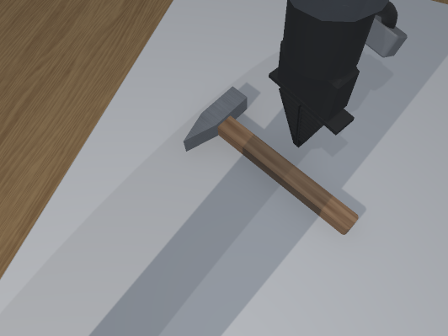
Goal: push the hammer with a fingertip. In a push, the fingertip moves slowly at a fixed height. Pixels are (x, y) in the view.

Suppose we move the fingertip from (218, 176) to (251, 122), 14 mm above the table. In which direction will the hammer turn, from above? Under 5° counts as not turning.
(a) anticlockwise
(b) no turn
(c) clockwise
a
